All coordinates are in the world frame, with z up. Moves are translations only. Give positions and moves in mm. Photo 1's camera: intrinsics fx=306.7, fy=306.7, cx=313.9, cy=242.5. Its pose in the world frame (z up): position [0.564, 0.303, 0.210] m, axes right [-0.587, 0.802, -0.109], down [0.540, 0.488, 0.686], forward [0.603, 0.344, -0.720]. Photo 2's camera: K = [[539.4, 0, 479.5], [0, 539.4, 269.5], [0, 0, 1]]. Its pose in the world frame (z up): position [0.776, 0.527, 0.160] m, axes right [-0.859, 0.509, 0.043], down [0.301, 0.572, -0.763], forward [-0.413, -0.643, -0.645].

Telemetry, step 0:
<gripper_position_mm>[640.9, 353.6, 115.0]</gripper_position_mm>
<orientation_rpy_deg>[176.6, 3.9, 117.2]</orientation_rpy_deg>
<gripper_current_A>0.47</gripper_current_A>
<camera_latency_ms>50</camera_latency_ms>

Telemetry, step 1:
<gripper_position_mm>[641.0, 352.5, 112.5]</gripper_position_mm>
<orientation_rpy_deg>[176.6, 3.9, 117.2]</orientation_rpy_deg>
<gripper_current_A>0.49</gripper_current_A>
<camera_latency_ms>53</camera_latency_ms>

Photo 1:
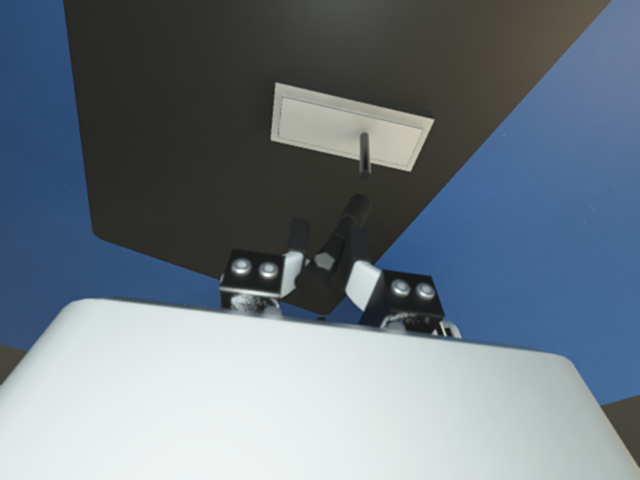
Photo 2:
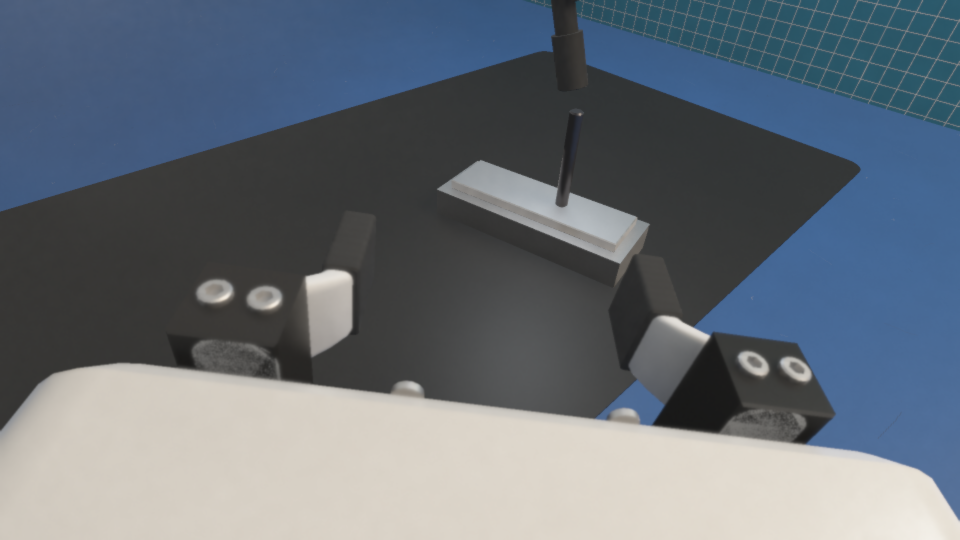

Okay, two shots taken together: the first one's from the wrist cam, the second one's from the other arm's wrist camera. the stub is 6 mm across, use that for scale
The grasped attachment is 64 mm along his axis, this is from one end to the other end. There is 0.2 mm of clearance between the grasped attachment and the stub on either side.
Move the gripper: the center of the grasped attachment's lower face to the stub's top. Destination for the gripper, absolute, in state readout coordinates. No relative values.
[632.9, 348.2, 99.4]
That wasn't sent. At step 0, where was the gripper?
[640.9, 353.6, 115.0]
